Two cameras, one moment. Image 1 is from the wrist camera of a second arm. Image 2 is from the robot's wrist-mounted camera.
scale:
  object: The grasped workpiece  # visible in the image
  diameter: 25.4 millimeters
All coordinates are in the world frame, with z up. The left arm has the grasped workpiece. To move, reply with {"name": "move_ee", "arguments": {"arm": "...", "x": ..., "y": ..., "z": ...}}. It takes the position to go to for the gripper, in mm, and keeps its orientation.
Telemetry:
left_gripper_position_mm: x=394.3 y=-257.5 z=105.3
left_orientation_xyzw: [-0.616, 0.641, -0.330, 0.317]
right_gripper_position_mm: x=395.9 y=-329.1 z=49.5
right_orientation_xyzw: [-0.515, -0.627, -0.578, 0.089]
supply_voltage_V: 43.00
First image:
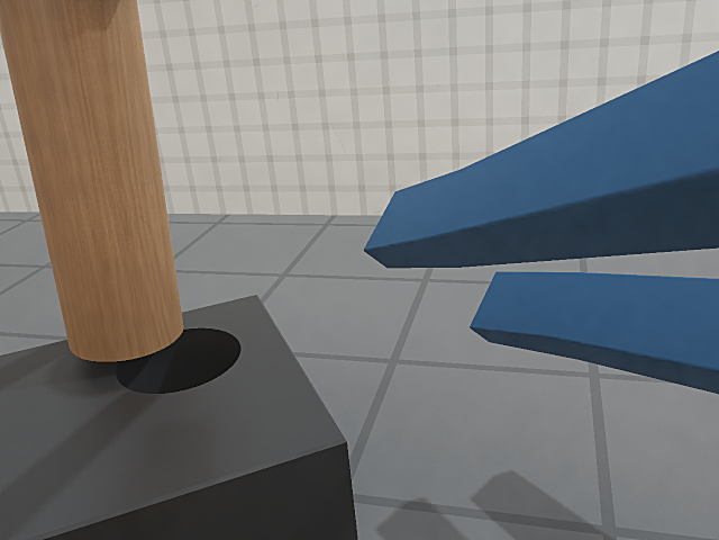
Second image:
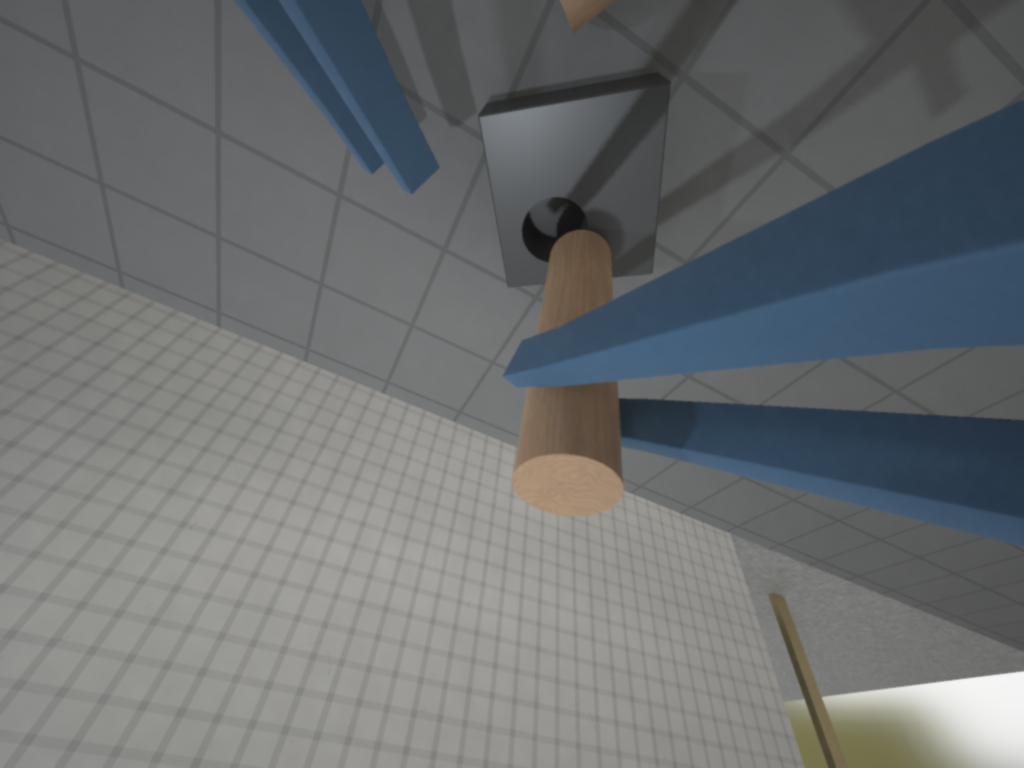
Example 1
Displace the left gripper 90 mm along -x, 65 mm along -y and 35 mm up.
{"name": "move_ee", "arguments": {"arm": "left", "x": 304.3, "y": -322.5, "z": 140.3}}
